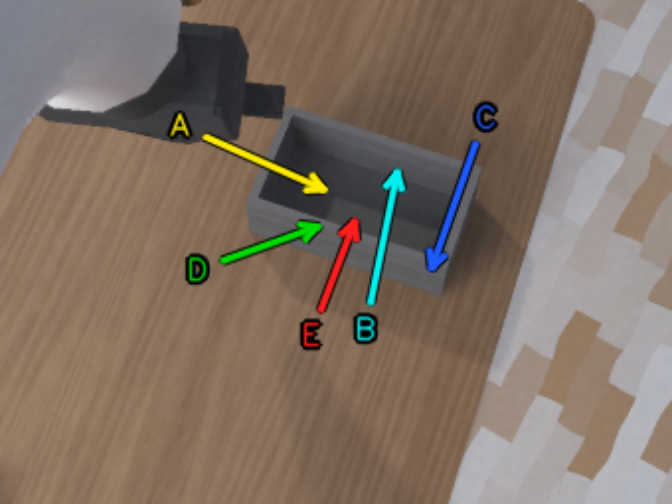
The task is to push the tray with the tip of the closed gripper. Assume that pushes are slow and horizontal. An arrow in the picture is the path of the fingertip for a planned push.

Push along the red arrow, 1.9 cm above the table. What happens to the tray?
It slides along with almost no turn.
